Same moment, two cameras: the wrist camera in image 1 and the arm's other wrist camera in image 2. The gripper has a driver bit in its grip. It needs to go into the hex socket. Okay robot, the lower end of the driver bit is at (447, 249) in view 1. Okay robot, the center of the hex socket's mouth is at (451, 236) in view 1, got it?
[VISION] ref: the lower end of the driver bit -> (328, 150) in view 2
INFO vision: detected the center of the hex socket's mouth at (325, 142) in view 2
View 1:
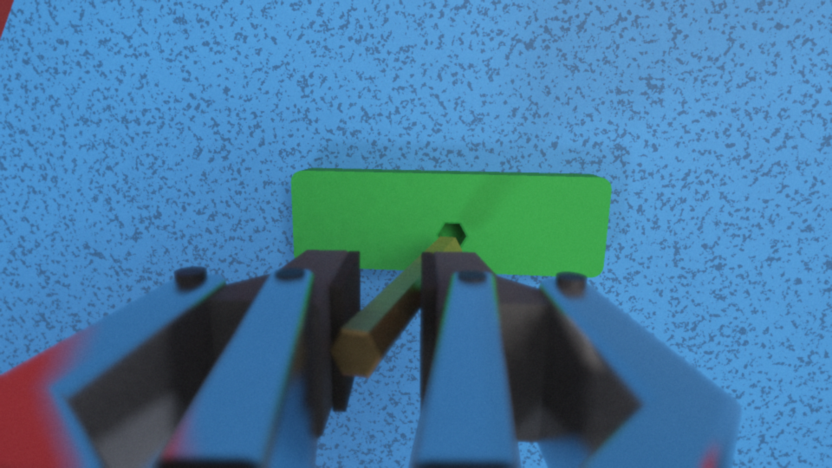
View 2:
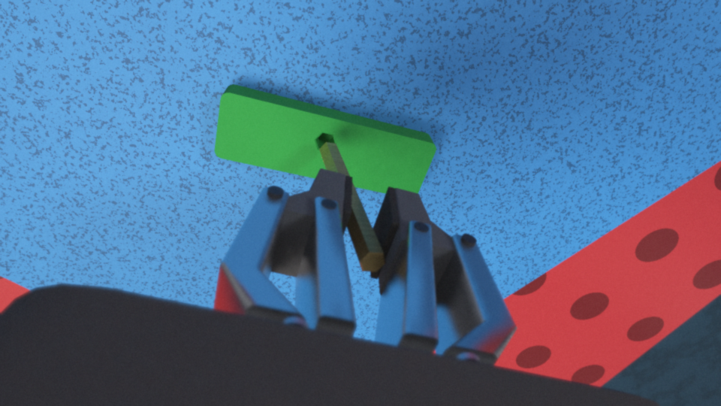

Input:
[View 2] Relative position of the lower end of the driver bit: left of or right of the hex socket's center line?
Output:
right
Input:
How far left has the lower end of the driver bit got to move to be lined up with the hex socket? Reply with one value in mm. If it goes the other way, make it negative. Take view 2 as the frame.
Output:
1
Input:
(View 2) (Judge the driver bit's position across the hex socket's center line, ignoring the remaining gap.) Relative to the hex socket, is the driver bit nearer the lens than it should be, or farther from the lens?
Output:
Nearer
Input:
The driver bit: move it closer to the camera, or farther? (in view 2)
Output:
Farther
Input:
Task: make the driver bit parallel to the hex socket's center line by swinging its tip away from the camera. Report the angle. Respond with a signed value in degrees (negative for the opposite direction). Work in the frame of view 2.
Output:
3
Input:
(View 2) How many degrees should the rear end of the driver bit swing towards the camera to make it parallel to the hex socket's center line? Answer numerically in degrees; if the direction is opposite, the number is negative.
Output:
3
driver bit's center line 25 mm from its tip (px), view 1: (428, 271)
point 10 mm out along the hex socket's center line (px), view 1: (451, 243)
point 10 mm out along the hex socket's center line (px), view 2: (325, 151)
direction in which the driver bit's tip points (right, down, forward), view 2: [-0.25, -0.57, 0.78]
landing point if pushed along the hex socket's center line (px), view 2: (328, 139)
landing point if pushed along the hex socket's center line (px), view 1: (448, 240)
